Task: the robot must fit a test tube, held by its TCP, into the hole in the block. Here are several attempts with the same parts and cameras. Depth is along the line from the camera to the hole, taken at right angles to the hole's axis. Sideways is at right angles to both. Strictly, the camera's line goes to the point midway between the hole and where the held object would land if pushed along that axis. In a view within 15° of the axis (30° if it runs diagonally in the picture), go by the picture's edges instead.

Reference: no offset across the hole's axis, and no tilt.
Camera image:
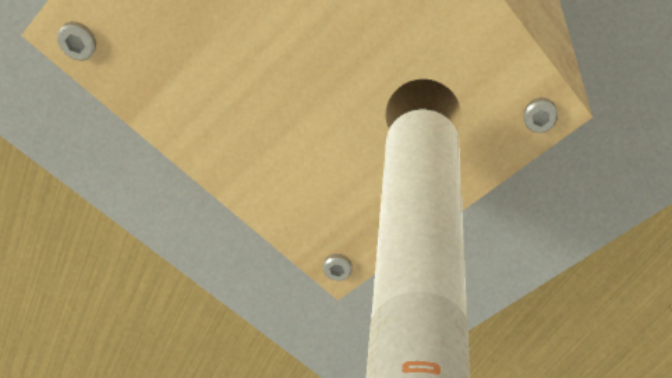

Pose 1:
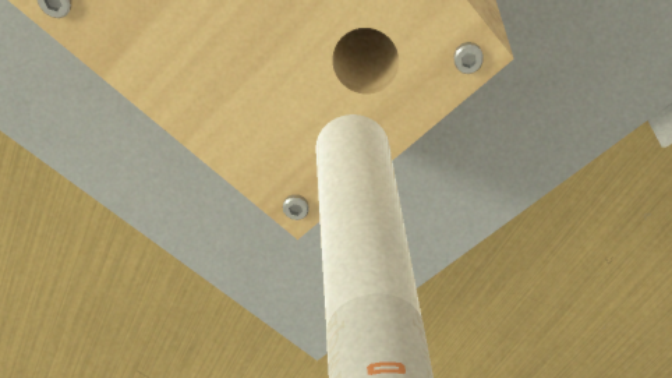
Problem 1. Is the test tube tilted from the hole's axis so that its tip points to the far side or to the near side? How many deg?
0 deg

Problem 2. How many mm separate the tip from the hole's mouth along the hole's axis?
29 mm

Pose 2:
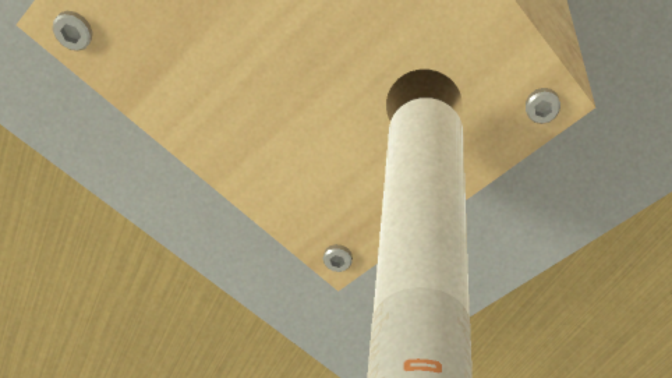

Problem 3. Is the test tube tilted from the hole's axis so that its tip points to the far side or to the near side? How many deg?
0 deg

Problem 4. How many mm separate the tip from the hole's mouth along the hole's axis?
7 mm

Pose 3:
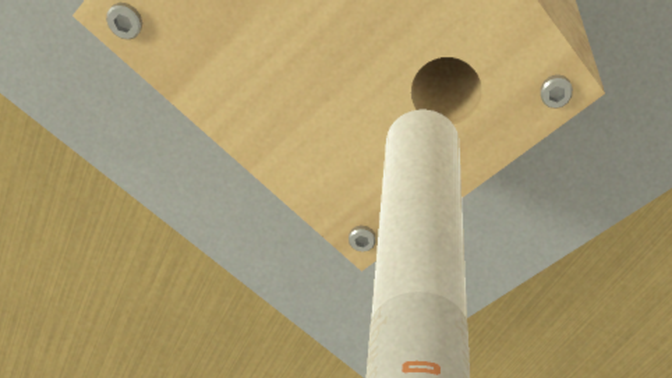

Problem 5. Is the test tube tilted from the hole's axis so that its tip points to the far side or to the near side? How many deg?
0 deg

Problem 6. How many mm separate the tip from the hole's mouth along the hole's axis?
18 mm

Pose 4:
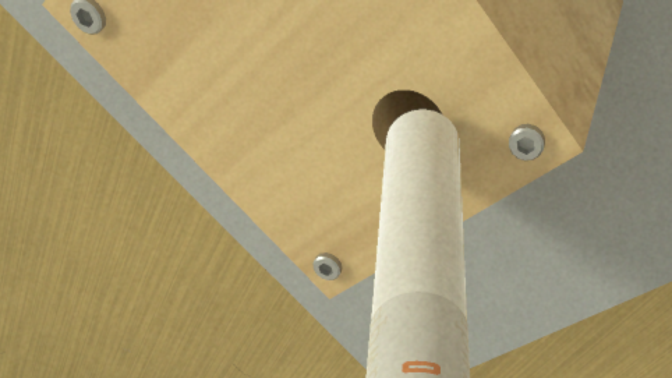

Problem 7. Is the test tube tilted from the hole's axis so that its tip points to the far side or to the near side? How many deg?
7 deg to the far side

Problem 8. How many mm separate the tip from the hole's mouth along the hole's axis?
2 mm

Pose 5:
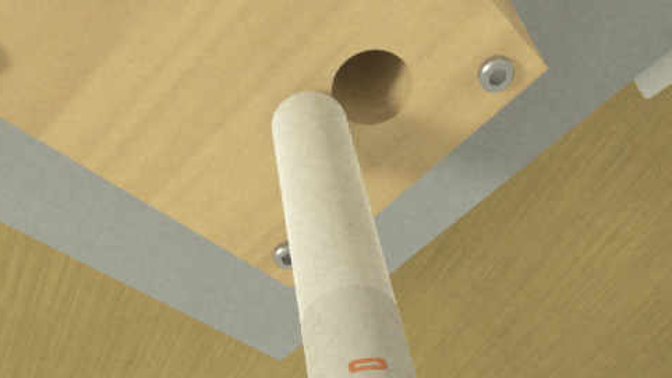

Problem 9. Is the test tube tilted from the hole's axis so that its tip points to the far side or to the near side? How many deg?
5 deg to the far side

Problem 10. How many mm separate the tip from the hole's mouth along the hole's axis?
1 mm

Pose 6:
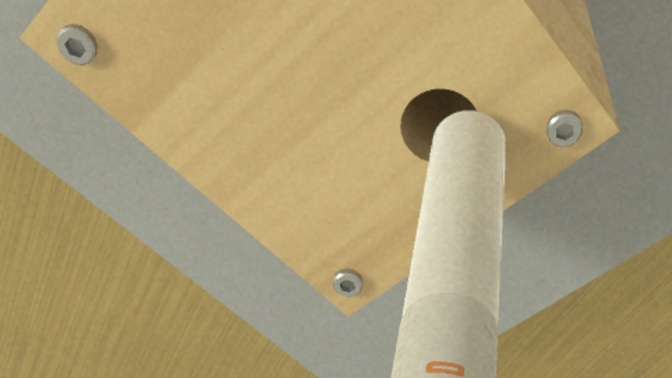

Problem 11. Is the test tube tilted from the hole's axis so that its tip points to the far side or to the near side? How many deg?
0 deg

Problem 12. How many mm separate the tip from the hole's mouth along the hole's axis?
0 mm

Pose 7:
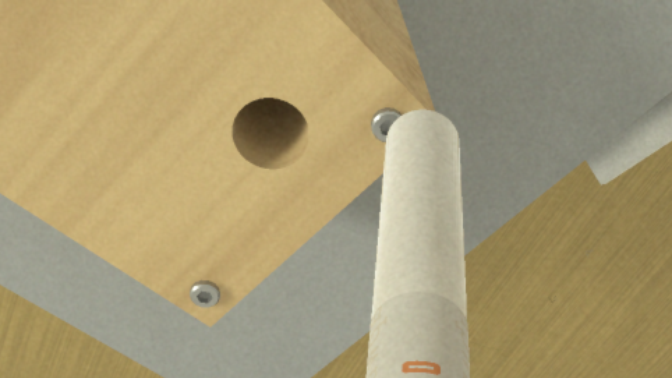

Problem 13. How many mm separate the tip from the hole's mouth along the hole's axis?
8 mm
